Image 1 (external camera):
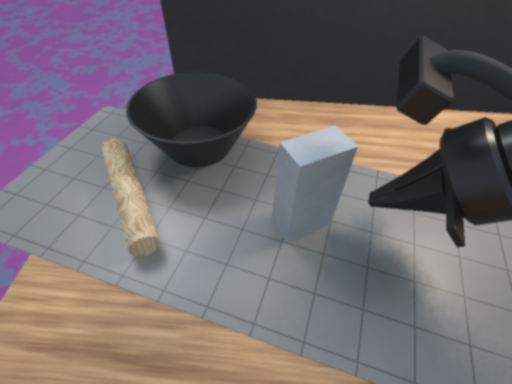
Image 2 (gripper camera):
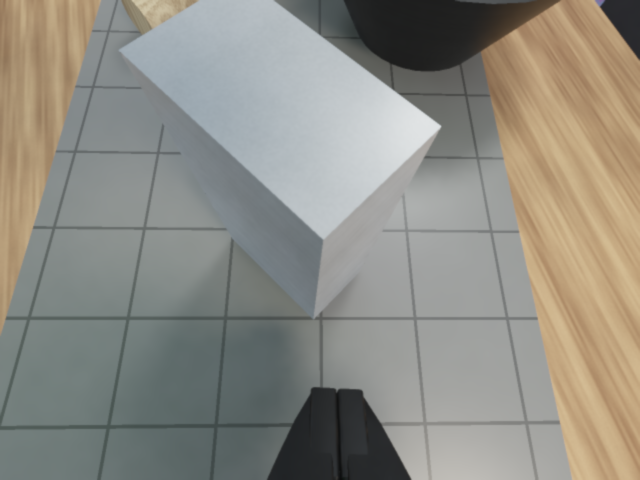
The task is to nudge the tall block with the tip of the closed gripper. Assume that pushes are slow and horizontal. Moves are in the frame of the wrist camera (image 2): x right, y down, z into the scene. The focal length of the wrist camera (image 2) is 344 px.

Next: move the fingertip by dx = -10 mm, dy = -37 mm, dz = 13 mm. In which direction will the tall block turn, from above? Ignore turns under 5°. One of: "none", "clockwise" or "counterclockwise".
none

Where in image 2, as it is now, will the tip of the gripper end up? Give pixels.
[307, 277]

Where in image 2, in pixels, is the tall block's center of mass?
[289, 207]

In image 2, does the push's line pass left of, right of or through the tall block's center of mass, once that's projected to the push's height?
Through it

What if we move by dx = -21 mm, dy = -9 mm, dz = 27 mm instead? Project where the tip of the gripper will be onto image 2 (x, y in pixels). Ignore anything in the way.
[281, 344]

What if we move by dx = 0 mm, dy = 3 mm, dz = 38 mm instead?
[332, 362]

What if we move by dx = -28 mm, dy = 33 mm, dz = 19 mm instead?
[260, 460]
